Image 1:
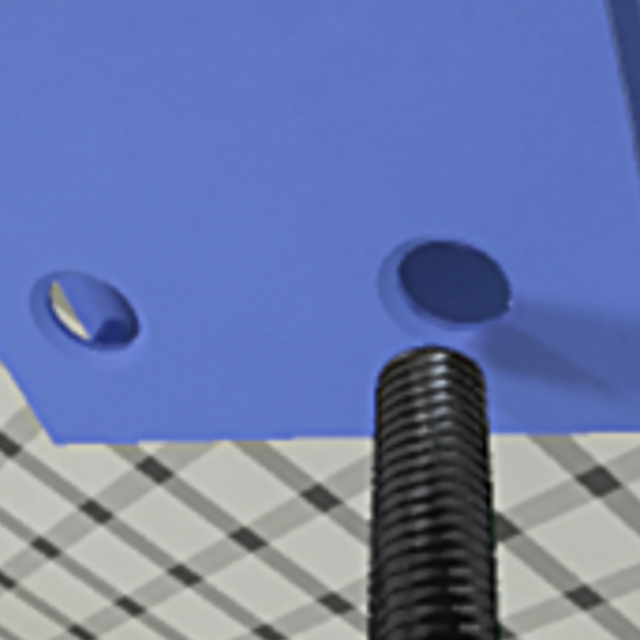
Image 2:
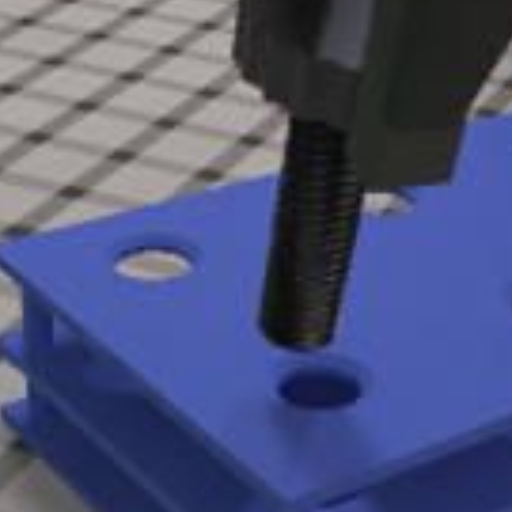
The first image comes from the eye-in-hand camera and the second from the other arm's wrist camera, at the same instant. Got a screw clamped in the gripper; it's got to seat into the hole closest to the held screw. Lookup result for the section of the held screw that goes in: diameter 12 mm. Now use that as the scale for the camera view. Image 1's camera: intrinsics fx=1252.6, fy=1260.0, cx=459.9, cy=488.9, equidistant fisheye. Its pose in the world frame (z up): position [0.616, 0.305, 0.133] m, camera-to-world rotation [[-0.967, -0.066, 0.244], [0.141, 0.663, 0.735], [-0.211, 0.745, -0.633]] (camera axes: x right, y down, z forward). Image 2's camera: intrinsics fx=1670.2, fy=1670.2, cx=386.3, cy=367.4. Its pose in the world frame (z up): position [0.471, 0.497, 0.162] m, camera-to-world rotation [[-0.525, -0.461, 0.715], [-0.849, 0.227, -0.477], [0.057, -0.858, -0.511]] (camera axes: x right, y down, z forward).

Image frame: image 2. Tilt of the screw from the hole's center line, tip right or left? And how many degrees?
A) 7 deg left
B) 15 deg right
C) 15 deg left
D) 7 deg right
A
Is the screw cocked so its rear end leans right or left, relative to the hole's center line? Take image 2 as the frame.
right
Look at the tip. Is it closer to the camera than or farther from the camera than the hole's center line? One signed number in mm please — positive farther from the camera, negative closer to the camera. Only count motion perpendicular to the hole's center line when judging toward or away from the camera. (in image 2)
-1.5
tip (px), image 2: [296, 327]
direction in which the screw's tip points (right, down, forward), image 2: [-0.17, 0.72, 0.67]
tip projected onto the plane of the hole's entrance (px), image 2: [294, 384]
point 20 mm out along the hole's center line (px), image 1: [405, 429]
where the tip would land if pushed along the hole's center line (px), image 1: [451, 322]
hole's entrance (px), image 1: [450, 295]
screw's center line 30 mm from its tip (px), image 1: [433, 621]
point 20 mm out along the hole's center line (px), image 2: [324, 259]
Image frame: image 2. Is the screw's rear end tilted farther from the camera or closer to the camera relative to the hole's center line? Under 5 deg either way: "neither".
closer
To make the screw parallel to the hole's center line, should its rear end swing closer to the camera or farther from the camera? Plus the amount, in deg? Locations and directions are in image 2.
farther, 12 deg
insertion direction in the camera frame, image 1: [0.21, -0.75, 0.63]
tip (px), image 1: [430, 384]
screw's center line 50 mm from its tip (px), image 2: [352, 26]
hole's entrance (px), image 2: [319, 380]
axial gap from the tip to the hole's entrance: 9.7 mm
